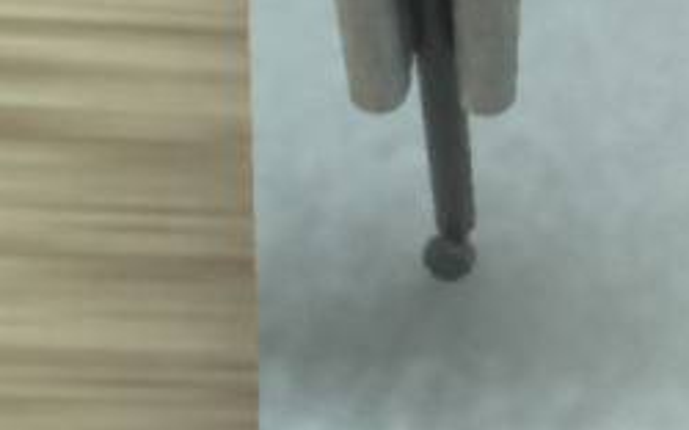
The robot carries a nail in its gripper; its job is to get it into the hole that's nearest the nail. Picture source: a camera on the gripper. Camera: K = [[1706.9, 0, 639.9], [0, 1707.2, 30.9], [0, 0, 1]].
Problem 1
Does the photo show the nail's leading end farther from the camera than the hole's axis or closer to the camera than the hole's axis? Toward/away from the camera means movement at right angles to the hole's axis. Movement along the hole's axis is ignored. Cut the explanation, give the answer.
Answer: Farther

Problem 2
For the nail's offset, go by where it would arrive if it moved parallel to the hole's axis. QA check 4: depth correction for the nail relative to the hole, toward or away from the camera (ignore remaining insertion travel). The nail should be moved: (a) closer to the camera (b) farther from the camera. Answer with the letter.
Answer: a

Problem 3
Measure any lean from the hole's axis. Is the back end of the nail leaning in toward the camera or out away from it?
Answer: away

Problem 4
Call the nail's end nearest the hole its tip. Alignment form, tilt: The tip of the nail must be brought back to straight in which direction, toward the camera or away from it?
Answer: The tip must be brought back 3° away from the camera.

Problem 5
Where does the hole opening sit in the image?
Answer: (449, 255)

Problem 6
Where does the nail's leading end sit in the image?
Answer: (458, 243)

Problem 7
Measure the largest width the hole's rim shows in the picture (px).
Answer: 49 px

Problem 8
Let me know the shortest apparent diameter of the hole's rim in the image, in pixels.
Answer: 46 px

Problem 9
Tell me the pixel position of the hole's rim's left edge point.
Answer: (425, 253)

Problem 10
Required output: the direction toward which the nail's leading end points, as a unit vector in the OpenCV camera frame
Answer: [-0.05, 0.49, 0.87]

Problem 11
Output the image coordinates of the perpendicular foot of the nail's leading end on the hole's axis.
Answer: (449, 255)

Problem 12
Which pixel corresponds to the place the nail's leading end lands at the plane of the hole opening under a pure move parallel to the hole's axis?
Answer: (458, 244)

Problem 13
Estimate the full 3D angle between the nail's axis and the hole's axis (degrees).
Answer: 5°
